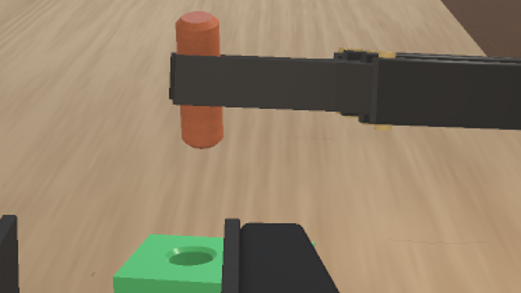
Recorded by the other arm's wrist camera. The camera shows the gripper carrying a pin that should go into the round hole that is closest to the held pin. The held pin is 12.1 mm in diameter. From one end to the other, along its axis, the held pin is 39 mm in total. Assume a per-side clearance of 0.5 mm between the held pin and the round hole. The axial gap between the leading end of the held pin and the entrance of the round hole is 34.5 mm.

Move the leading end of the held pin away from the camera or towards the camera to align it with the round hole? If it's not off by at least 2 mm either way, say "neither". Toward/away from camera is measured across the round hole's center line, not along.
neither
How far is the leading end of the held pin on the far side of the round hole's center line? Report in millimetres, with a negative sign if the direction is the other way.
0.3
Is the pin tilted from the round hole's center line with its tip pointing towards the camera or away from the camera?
away
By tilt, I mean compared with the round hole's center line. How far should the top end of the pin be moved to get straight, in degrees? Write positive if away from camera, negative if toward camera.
+12°
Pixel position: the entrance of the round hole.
[190, 255]
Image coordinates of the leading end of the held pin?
[202, 141]
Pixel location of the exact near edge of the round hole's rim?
[191, 263]
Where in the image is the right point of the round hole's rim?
[213, 254]
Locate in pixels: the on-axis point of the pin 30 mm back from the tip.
[198, 46]
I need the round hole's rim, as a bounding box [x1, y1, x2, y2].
[168, 247, 212, 263]
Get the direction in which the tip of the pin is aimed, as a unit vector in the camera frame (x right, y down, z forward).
[0.03, 0.91, 0.42]
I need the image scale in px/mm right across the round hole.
3.4
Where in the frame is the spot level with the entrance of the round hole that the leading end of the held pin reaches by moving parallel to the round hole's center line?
[208, 254]
